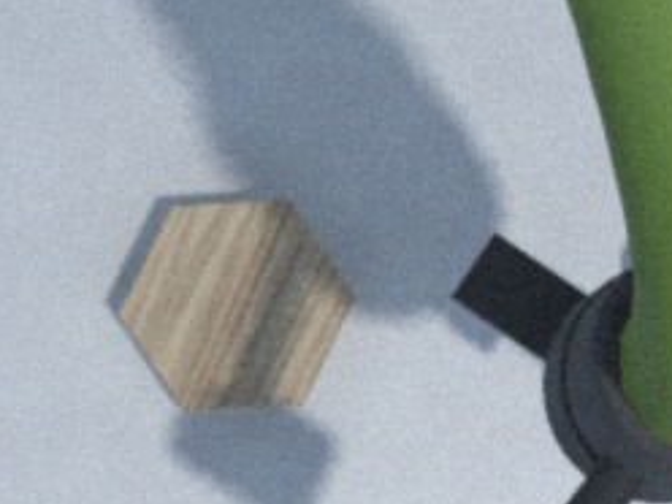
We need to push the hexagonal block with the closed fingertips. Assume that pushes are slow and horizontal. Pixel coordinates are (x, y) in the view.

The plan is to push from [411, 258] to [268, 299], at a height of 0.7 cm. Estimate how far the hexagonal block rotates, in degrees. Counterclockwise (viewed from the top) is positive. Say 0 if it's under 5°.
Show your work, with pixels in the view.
In the view, it goes mostly left.
The center of mass is at [237, 306].
The push's line passes through the center of mass.
Pushing left, through the center of mass, slides it with almost no turn.
Answer: 0
